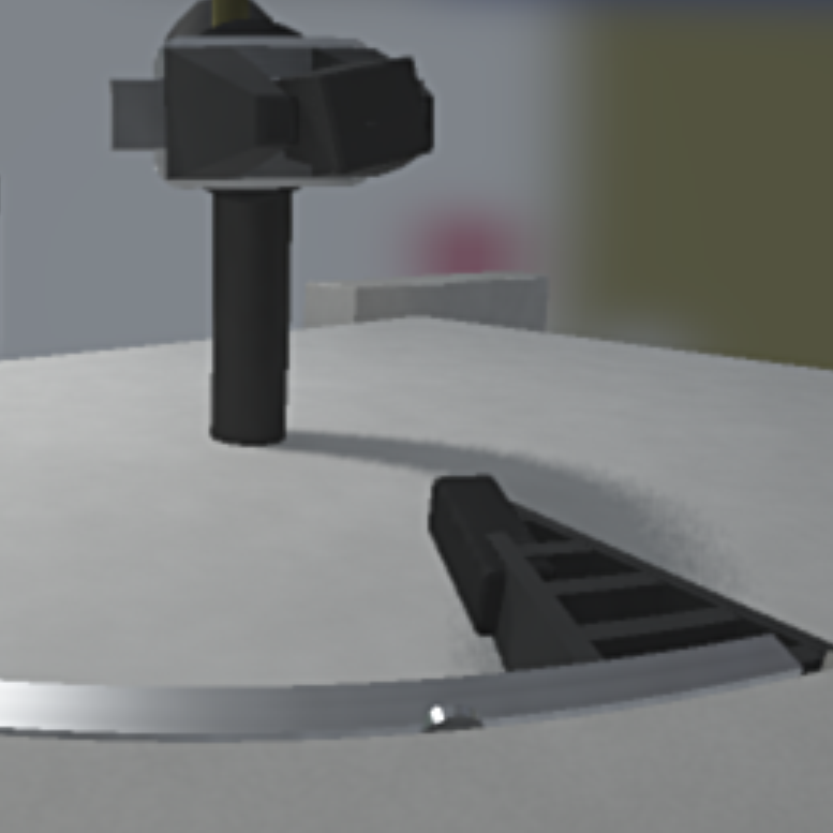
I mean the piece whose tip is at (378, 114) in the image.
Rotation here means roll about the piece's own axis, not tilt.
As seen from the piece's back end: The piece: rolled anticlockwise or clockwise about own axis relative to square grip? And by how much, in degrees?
13 degrees clockwise
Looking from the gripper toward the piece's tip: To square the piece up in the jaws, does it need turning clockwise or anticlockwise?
anticlockwise
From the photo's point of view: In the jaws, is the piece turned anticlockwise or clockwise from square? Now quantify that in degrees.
13 degrees anticlockwise
